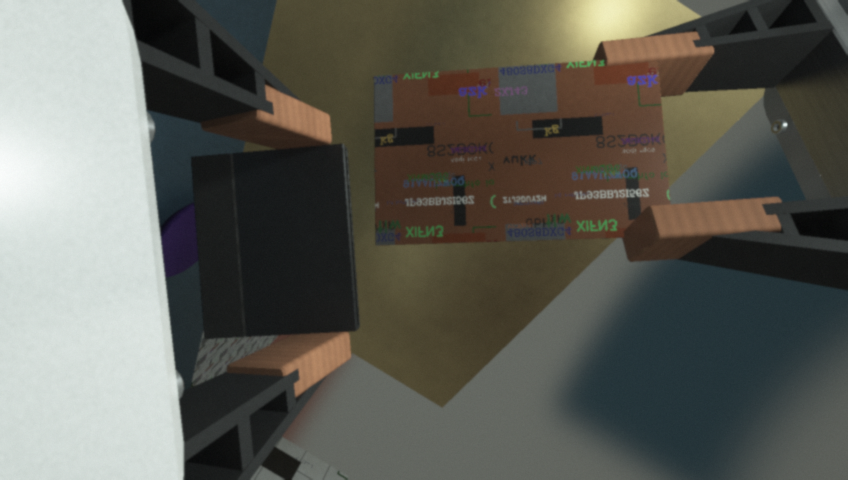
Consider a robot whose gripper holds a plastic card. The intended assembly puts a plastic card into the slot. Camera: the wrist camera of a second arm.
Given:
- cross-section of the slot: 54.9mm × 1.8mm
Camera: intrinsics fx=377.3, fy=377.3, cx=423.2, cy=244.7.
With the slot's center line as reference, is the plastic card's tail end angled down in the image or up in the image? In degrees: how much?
down, 2 degrees
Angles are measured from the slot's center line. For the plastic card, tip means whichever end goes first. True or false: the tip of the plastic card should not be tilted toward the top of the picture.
True
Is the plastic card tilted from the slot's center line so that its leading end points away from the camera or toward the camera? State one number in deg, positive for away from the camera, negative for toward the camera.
1
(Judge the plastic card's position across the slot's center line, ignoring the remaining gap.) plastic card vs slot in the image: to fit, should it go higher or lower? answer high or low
low
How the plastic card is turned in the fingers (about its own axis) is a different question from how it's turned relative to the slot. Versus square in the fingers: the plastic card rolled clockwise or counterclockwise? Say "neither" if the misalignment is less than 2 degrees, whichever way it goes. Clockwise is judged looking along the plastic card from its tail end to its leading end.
counterclockwise
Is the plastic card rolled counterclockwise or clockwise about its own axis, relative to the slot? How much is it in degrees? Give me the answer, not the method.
clockwise, 7 degrees
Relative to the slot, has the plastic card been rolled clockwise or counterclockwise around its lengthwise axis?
clockwise
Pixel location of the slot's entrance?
[352, 237]
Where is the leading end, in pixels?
[374, 159]
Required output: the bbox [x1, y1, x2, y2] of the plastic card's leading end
[373, 80, 375, 241]
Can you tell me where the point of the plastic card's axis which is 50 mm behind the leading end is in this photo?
[538, 150]
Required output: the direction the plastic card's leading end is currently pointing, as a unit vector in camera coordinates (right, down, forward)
[-1.00, 0.03, 0.09]
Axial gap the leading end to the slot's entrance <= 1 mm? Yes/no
no
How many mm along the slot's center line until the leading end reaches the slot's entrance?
8.7 mm
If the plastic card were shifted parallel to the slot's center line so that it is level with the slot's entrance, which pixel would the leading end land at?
[347, 161]
